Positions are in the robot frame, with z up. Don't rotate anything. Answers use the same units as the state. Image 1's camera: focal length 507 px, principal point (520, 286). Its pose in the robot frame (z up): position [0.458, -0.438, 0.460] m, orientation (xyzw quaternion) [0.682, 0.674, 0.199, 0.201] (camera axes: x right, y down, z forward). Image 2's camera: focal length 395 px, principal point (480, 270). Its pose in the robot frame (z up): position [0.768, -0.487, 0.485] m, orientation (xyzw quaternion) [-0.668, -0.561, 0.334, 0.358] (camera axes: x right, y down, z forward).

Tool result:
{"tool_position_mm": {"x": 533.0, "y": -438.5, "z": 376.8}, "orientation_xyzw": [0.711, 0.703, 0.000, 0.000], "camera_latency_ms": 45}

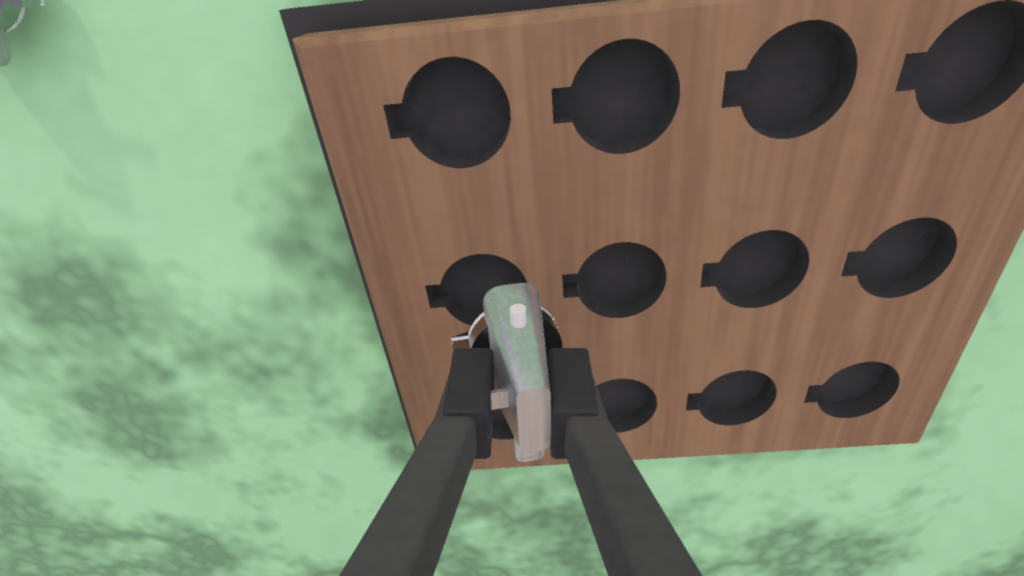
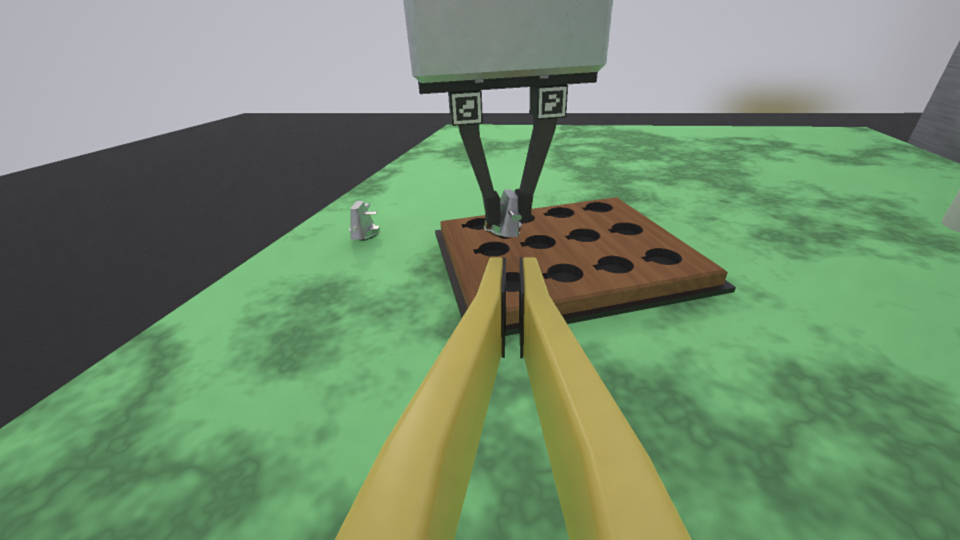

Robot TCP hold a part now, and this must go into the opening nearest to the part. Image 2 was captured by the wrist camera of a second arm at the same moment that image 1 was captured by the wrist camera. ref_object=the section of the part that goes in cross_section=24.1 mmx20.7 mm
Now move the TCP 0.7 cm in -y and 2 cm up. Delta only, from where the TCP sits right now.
{"x": 0.0, "y": -7.0, "z": 20.0}
